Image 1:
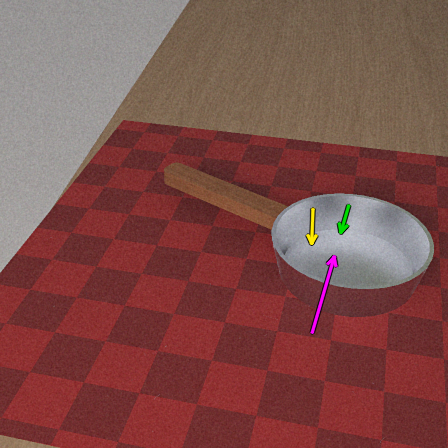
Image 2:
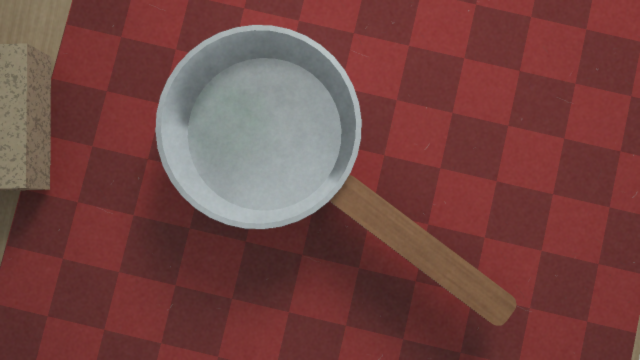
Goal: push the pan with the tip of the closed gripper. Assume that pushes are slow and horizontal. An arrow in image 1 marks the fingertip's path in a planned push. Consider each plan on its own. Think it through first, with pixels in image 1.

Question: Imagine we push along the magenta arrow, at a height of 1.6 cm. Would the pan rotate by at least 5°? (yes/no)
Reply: Center of mass: (335, 253)
Path: (312, 332) to (334, 257)
The line of the push goes through the center of mass.
That leaves almost no lever to turn it.
Answer: no

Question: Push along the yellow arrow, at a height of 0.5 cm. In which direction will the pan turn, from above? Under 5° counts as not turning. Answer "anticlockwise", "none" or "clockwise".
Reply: Center of mass: (335, 253)
Path: (312, 209) to (311, 243)
Looking along the push, its line passes 2.0 cm right of the center of mass.
Pushing on the right turns it counterclockwise.
Answer: anticlockwise
